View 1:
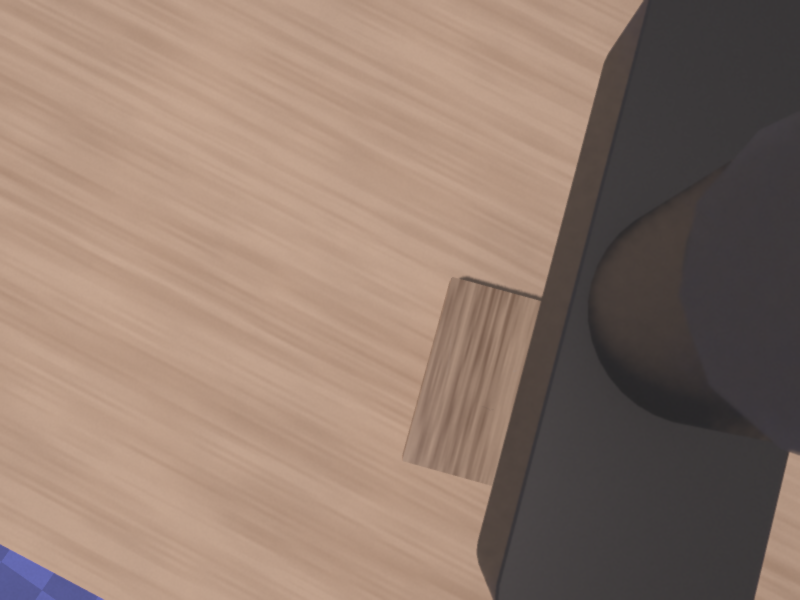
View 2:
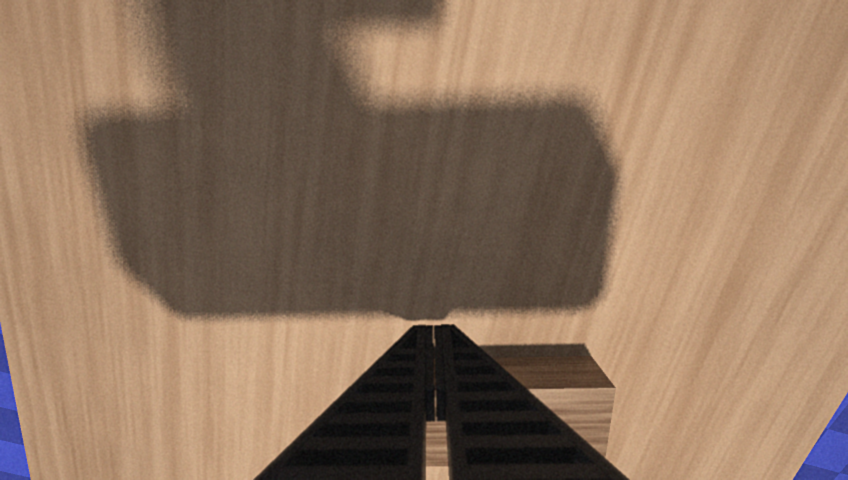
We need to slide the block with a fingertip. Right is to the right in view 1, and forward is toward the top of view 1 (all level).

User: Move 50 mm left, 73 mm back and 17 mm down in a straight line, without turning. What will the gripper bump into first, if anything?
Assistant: The block
